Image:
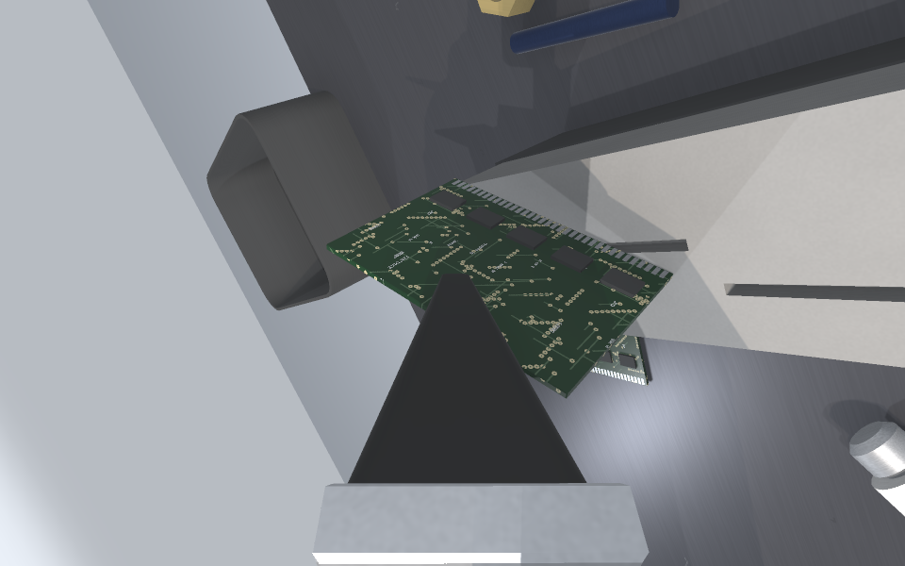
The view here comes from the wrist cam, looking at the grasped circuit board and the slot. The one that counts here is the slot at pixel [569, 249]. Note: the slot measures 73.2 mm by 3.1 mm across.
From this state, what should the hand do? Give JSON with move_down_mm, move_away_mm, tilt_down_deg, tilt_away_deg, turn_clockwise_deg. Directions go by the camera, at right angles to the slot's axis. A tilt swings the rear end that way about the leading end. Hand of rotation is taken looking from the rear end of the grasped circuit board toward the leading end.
{"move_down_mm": 9.5, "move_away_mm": 4.2, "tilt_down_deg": -4, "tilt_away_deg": 6, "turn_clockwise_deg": -31}
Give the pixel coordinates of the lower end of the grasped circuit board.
[551, 222]
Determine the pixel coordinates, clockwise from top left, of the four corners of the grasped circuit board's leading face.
[459, 179], [668, 270], [666, 275], [459, 184]
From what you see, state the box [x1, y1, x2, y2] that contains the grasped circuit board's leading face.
[459, 179, 668, 275]
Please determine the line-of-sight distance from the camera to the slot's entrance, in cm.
15.8 cm
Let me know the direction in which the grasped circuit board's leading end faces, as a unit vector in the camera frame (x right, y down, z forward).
[0.65, -0.45, 0.61]
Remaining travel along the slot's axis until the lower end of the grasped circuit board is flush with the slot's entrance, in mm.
4.2 mm
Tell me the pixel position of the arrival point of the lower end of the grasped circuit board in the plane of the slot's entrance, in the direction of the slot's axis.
[561, 216]
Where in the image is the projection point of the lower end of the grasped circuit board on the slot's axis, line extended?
[560, 255]
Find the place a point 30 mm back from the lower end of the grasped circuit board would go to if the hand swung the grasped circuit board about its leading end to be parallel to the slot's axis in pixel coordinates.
[477, 265]
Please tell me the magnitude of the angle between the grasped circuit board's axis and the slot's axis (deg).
7 degrees
